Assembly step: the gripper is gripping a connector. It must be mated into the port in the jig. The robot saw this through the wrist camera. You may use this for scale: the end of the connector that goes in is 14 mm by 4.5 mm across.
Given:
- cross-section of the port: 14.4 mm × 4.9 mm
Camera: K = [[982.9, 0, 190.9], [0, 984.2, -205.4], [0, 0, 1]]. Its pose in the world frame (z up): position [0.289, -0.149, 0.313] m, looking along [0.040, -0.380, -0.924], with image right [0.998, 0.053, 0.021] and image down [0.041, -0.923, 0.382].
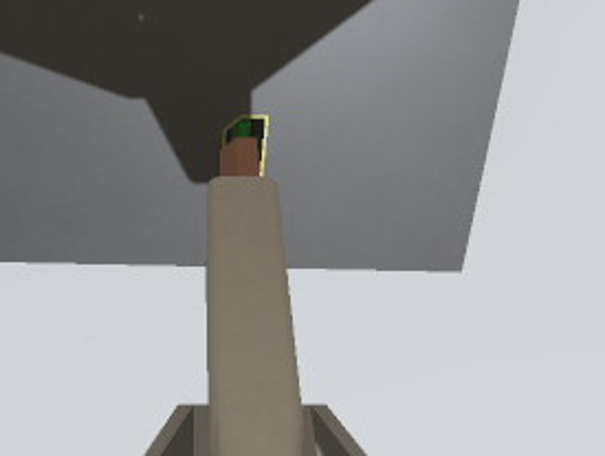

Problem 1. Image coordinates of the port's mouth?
(242, 161)

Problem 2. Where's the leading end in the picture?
(237, 179)

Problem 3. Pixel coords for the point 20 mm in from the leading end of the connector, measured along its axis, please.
(245, 316)

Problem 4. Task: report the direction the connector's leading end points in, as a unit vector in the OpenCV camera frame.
[0.00, -0.38, 0.92]

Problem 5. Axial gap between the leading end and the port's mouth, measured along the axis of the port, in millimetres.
3.4 mm

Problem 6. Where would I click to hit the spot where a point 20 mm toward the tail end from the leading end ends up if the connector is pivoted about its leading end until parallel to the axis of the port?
(249, 316)

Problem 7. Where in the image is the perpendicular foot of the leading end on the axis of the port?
(244, 180)

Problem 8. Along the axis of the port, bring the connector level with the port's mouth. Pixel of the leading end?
(235, 160)

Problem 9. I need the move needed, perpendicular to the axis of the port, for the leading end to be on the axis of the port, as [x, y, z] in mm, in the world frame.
[0.9, -0.1, 0.0]

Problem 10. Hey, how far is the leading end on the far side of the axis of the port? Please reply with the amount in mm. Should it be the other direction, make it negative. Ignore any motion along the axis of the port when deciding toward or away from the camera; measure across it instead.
-0.2

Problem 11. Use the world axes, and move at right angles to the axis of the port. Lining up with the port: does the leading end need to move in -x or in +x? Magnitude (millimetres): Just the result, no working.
0.9 mm +x

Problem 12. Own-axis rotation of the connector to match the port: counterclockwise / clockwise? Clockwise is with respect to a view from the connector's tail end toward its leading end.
clockwise

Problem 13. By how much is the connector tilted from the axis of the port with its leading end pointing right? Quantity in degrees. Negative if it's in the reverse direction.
1

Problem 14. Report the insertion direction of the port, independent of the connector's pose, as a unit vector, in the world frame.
[0.00, 0.00, -1.00]
